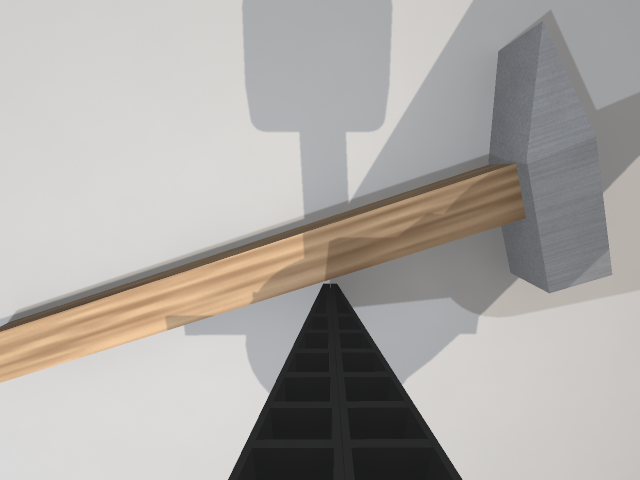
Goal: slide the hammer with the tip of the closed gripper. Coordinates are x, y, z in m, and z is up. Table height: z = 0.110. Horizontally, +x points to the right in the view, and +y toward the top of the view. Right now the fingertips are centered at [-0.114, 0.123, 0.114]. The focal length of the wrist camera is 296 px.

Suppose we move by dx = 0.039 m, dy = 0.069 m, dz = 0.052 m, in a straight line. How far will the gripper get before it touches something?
About 0.010 m

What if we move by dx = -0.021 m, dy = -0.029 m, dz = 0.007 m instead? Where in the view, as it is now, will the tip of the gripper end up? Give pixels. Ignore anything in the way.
[285, 363]
